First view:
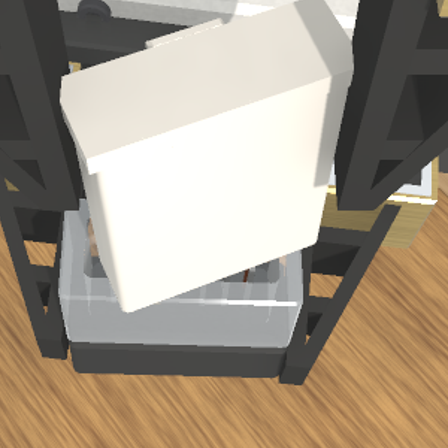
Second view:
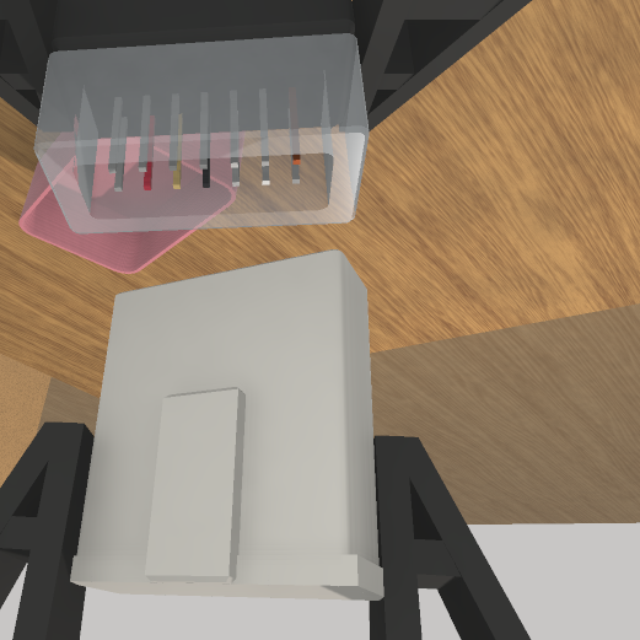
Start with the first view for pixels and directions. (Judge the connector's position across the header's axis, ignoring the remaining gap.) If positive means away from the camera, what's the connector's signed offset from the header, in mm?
-5.3 mm

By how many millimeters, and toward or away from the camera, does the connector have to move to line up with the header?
5.3 mm away from the camera.

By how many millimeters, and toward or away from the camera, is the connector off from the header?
5.3 mm toward the camera.

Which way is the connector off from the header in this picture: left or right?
right

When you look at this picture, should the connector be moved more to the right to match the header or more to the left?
left

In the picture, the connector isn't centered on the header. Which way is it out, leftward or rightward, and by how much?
Rightward, 3.1 mm

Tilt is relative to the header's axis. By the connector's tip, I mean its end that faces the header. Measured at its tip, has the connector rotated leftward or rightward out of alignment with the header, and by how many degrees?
Rightward, 3.5°

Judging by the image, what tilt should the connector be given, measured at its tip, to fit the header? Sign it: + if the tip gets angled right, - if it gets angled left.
-3.5°

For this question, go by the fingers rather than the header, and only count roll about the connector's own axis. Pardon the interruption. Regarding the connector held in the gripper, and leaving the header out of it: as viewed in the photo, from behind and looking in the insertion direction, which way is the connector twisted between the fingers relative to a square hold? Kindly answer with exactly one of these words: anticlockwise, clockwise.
anticlockwise

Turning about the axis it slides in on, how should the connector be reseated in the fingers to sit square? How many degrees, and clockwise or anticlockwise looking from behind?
23.2 degrees clockwise

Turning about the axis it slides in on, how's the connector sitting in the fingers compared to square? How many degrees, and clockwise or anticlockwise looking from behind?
23.2 degrees anticlockwise

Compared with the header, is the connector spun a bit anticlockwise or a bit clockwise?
anticlockwise
